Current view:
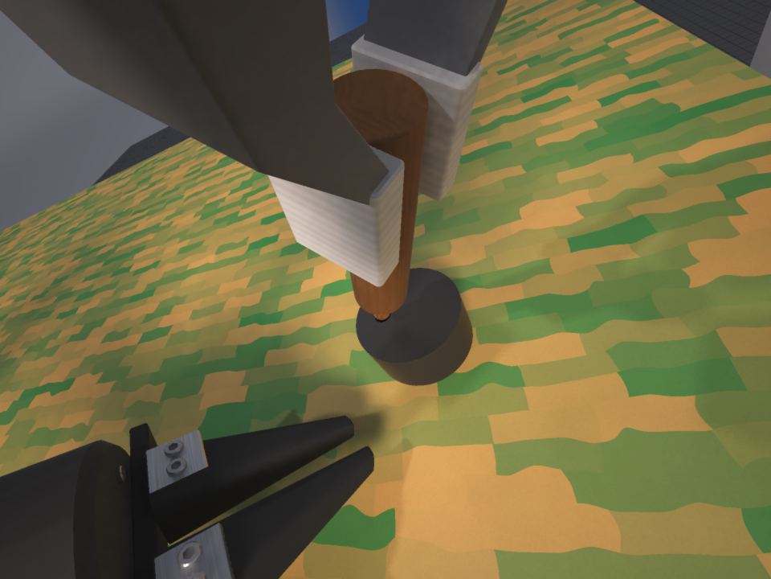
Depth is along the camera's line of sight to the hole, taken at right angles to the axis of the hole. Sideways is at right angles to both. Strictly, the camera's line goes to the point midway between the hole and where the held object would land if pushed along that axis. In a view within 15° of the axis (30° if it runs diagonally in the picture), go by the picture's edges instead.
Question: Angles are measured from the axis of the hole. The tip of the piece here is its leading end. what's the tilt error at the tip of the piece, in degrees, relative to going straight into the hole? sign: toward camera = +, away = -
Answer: -23°
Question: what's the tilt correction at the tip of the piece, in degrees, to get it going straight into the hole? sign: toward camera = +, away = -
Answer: +23°
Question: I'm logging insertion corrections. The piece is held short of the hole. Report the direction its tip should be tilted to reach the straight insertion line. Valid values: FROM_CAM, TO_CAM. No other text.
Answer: TO_CAM
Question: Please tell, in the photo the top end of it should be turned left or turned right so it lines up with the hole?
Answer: left
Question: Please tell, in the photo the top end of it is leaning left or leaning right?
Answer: right
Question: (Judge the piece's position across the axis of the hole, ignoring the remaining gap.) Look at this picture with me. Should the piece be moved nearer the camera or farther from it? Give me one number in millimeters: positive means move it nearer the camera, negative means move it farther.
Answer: -6 mm
